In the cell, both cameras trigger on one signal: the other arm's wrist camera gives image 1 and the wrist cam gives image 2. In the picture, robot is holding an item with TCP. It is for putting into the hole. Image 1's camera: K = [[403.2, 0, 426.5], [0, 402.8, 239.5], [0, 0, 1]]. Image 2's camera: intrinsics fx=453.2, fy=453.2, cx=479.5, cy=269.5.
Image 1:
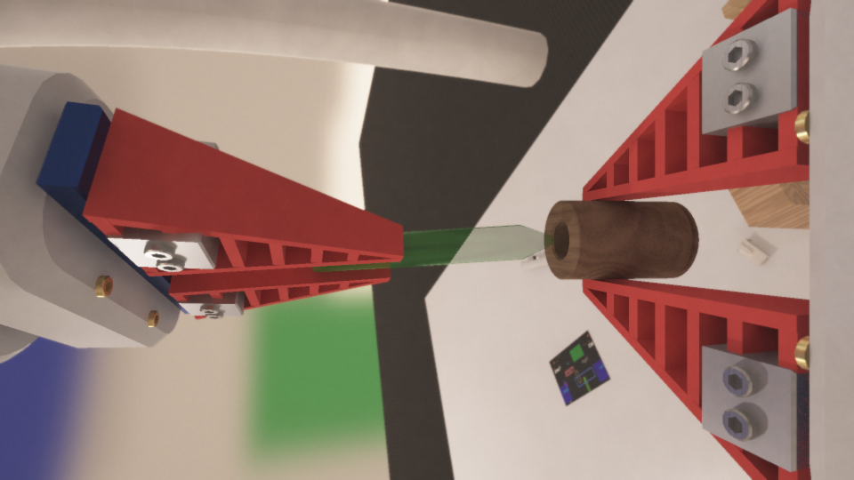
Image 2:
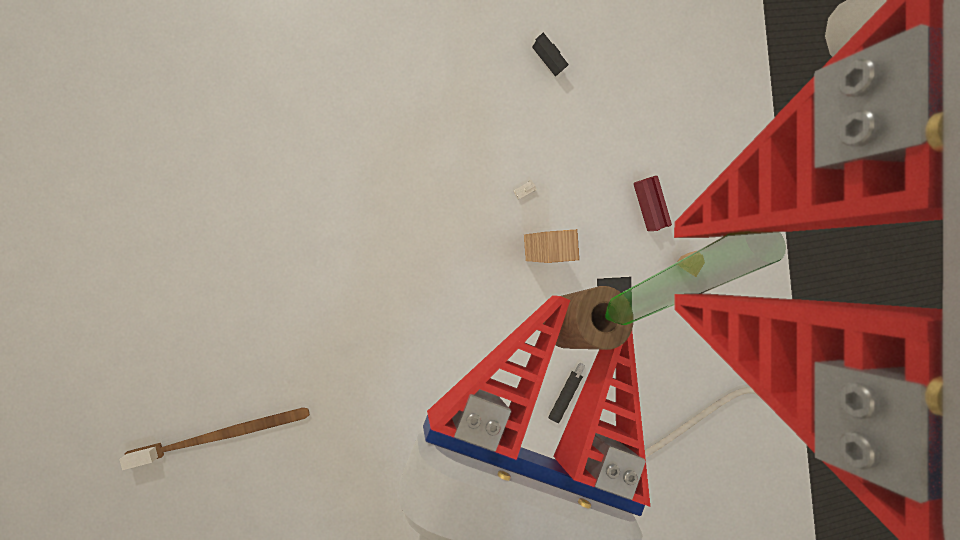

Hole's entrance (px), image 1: (559, 239)
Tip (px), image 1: (552, 240)
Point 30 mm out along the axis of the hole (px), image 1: (466, 239)
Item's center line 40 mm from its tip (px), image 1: (426, 248)
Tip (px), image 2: (608, 316)
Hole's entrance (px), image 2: (605, 317)
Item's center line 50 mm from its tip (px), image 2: (692, 276)
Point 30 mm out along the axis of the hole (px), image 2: (650, 312)
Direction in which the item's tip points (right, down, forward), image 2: [-0.22, 0.33, 0.92]
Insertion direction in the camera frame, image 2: [-0.23, 0.16, 0.96]
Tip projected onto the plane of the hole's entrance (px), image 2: (605, 317)
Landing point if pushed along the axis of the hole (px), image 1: (559, 240)
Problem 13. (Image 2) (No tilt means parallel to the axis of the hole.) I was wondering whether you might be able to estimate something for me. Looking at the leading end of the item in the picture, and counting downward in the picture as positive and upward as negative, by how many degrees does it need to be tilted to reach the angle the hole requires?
-10°
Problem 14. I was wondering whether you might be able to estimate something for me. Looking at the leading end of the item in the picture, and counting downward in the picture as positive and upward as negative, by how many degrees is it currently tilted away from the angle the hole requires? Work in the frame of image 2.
+10°
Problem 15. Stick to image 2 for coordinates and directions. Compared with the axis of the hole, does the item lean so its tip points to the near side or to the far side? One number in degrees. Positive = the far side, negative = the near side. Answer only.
-1
